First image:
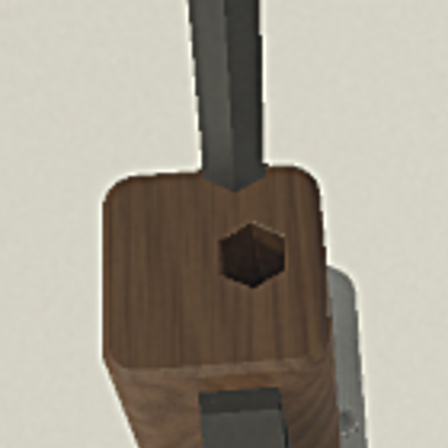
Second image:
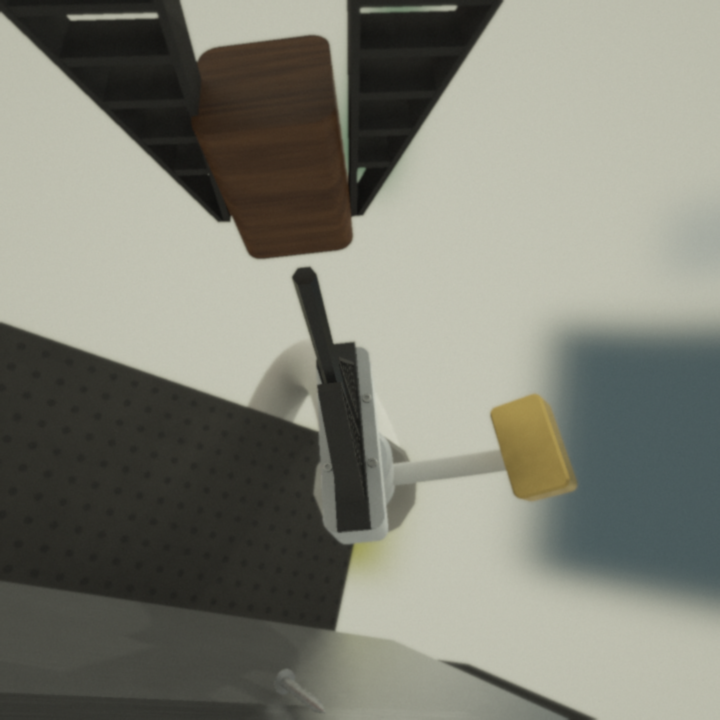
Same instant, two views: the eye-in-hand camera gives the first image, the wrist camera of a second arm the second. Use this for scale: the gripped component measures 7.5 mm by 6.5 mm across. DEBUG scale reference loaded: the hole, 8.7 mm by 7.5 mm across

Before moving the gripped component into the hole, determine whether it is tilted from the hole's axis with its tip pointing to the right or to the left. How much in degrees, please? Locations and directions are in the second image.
Right, 1°
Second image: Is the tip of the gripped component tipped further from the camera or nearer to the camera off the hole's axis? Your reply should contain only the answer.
Further
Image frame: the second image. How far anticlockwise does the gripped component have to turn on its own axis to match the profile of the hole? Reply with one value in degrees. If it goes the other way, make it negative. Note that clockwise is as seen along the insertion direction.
0
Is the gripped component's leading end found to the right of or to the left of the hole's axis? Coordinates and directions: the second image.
Left
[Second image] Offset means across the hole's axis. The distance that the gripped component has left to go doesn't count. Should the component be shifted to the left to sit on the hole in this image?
No
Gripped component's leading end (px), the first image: (233, 162)
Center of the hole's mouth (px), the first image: (252, 254)
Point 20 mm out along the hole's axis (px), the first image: (236, 168)
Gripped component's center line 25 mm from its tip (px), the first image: (226, 25)
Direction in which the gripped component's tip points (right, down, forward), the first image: [-0.09, 0.47, 0.88]
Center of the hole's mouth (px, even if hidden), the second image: (295, 231)
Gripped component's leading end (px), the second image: (304, 275)
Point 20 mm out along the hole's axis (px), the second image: (309, 278)
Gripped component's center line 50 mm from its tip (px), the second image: (328, 362)
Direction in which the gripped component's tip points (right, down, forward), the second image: [-0.08, -0.49, -0.87]
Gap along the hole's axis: 19 mm
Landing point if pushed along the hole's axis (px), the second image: (290, 231)
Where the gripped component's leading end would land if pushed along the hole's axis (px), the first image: (248, 245)
